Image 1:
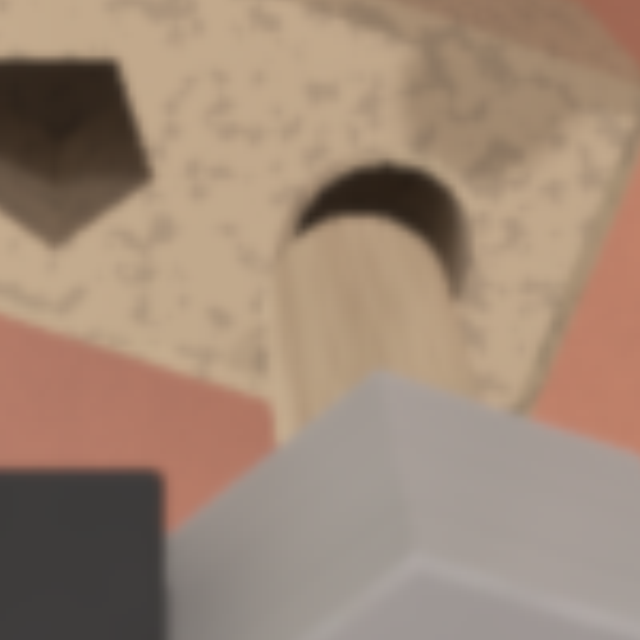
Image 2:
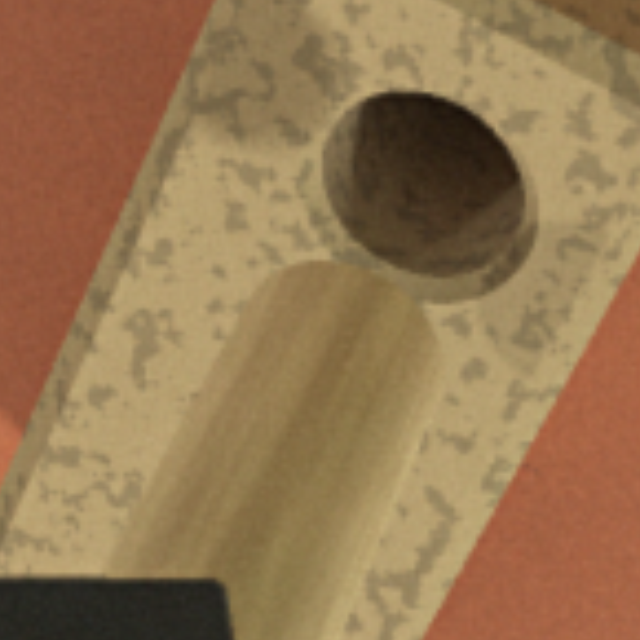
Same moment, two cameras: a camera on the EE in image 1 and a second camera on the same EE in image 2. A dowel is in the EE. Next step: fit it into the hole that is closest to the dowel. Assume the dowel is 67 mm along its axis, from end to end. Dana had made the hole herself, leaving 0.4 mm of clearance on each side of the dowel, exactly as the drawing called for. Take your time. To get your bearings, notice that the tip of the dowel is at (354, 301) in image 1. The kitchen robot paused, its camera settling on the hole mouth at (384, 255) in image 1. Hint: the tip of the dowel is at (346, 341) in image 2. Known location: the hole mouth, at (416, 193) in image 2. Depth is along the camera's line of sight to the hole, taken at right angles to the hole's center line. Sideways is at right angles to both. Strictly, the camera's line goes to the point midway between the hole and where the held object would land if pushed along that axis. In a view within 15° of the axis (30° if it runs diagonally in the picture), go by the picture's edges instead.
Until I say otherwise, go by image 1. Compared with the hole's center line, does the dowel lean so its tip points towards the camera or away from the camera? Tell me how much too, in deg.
Towards, 2°
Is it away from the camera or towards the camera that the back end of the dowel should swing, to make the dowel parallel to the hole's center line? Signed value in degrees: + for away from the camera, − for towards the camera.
-2
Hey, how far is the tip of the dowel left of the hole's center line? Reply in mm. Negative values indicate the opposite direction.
3
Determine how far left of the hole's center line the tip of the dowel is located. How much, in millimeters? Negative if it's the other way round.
3
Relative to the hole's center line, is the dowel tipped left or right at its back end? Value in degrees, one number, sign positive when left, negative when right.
2
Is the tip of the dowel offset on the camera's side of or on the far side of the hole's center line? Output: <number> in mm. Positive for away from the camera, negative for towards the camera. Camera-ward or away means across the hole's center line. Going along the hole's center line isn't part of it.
-1
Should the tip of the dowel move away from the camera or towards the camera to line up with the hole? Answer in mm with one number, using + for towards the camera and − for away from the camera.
-1
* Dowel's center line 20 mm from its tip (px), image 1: (377, 416)
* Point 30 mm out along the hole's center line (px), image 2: (247, 480)
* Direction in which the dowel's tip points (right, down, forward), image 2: [0.39, -0.35, 0.85]
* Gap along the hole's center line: 12 mm
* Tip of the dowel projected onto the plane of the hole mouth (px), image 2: (406, 237)
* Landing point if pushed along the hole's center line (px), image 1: (339, 250)
